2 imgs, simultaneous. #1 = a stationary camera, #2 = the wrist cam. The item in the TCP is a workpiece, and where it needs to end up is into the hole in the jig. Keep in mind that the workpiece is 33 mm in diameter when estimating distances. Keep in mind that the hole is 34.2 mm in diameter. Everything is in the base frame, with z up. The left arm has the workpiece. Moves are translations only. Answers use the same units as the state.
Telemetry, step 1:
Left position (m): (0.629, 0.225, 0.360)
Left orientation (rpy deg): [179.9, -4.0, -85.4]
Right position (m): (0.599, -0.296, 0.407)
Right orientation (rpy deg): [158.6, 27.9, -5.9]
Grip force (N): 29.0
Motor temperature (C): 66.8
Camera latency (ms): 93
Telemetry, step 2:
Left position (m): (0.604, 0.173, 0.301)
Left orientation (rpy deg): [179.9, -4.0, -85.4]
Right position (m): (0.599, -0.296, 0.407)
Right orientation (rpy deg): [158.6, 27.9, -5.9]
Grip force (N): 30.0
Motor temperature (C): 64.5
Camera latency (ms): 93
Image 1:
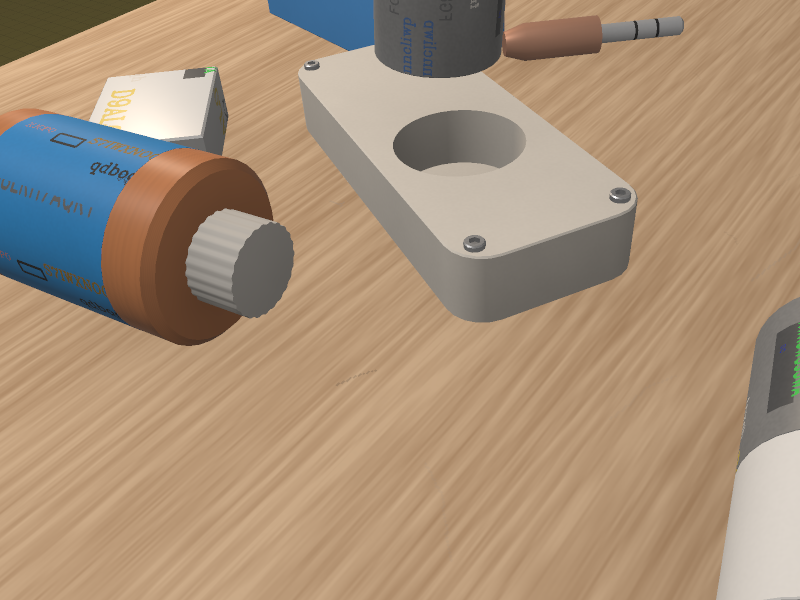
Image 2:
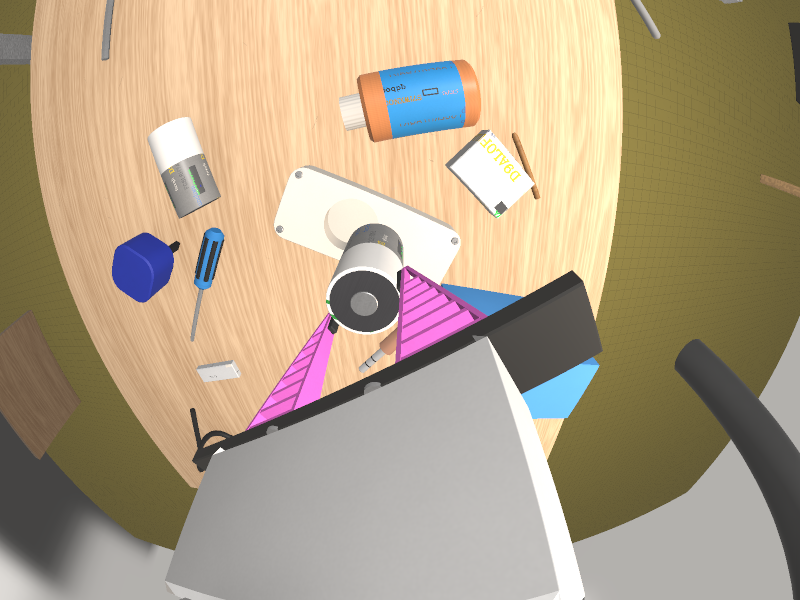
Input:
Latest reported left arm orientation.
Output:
[179.9, -4.0, -85.4]
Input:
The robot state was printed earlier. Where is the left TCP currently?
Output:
(0.604, 0.173, 0.301)
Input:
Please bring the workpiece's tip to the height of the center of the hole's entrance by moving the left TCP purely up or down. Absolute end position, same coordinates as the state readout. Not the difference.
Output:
(0.604, 0.173, 0.284)
